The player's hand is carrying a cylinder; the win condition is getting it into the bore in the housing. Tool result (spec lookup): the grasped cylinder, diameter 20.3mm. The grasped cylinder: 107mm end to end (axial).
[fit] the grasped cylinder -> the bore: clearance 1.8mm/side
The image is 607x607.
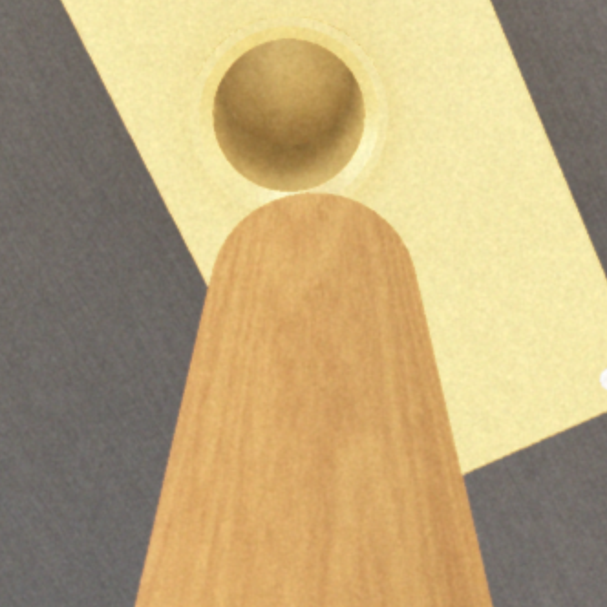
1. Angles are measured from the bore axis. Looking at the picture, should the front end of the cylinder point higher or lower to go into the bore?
lower

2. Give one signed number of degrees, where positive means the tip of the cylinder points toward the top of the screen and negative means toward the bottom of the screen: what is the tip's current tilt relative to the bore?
3.2

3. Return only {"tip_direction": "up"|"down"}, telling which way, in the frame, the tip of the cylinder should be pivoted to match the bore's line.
{"tip_direction": "down"}

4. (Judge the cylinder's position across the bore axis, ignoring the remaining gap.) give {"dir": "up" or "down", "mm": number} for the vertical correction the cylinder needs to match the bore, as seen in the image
{"dir": "up", "mm": 5}

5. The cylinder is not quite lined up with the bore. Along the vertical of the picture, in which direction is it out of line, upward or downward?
Downward

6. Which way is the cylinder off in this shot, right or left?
It's off to the right.

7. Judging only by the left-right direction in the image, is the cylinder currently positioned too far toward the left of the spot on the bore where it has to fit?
No

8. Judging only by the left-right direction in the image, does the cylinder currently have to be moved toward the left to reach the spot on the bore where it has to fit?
Yes
